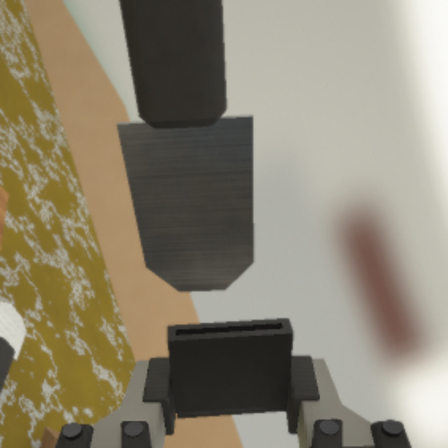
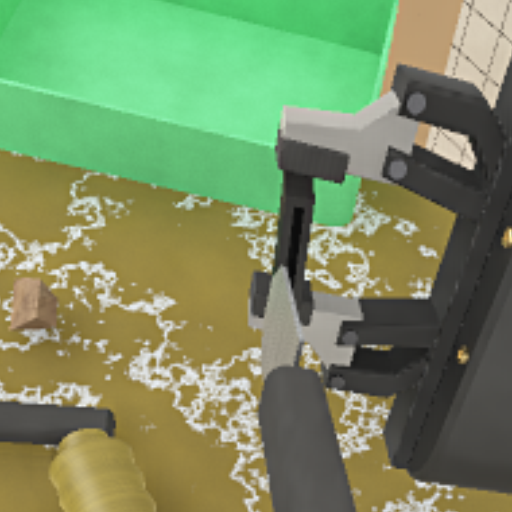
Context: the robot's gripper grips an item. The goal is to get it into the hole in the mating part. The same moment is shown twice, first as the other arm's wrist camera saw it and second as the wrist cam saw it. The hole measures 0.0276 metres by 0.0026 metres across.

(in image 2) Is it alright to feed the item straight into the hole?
No. Tilt the item's tail end 7° to the left and 3° toward the viewer, pivoting on its tip. Turn it 5° anticlockwise, as seen from its tail end. Move the item 5.9 mm to the right and 5.7 mm toward the viewer. Then guide it straight in.
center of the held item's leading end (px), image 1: (202, 290)
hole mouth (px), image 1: (229, 329)
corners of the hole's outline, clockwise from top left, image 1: (176, 329), (281, 323), (283, 328), (176, 335)
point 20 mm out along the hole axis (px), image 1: (228, 256)
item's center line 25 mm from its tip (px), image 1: (192, 195)
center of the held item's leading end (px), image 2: (268, 300)
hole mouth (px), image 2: (292, 263)
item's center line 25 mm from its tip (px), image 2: (280, 355)
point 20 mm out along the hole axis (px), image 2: (293, 299)
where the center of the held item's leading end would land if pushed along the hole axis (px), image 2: (269, 284)
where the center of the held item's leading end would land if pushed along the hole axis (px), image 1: (204, 319)
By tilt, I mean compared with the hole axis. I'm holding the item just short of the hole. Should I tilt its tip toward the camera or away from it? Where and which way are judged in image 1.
Toward the camera.
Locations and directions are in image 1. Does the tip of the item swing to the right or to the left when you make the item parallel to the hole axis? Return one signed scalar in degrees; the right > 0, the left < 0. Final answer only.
-2
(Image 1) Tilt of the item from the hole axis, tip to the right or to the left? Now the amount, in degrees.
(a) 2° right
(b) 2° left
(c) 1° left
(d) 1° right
a
